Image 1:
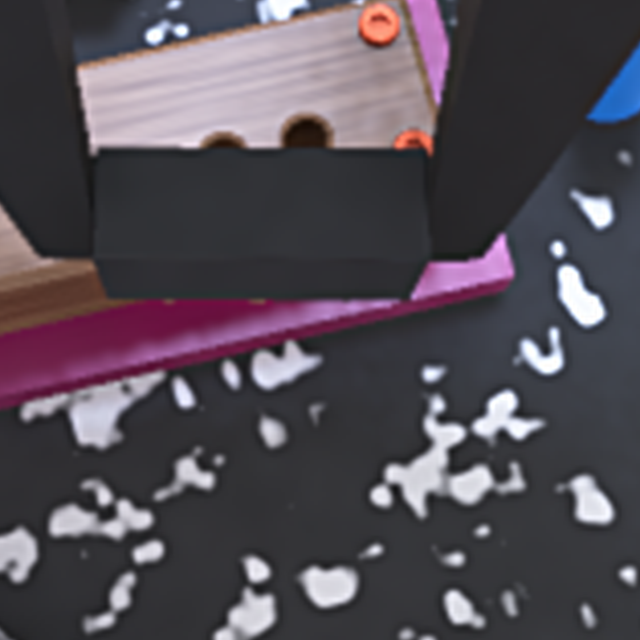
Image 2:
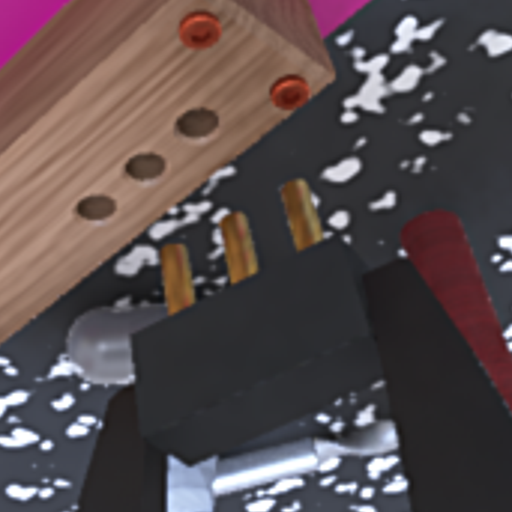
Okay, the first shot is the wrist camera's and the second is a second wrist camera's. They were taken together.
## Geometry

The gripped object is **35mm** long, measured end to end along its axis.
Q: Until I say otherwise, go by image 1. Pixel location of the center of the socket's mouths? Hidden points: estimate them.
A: [223, 157]
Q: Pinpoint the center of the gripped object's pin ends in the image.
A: [257, 285]
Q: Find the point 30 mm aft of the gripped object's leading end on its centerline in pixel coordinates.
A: [260, 215]
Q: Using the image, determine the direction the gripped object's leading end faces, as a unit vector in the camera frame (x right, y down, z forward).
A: [0.00, 0.20, 0.98]
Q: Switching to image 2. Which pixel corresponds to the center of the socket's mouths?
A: [146, 170]
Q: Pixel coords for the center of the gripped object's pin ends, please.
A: [232, 221]
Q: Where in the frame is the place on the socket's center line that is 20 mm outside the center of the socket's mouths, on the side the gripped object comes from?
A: [159, 270]
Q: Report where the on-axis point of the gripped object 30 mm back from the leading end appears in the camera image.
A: [267, 377]
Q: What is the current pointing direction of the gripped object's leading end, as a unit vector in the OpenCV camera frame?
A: [-0.16, -0.66, 0.73]
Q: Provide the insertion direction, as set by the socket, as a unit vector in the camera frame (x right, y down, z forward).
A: [-0.15, -0.67, 0.73]
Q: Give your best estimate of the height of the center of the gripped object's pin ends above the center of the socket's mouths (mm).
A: 1.3 mm
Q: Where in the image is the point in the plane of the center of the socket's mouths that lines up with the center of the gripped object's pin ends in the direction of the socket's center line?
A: [231, 215]
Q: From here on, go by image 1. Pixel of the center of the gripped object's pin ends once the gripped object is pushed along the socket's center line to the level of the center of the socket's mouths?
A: [257, 287]
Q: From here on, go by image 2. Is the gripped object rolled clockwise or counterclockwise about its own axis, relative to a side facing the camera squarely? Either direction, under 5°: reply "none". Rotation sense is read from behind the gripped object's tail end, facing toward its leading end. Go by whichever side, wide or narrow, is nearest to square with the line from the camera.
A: Counterclockwise
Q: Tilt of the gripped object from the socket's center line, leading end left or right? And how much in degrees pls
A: Left, 0.6°
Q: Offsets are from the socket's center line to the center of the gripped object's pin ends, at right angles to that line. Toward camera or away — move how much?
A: 14.7 mm toward the camera.
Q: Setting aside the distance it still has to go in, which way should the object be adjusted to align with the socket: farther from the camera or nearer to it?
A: Nearer
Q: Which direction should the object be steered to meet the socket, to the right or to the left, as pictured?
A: It should be steered to the left.
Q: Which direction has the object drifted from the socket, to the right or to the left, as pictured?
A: It has drifted to the right.
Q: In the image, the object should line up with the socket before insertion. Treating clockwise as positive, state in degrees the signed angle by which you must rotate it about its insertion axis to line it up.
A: -13.8°
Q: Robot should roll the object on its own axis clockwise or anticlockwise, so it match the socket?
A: anticlockwise
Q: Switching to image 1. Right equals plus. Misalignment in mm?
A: 4.0 mm
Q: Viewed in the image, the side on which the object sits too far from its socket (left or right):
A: Right
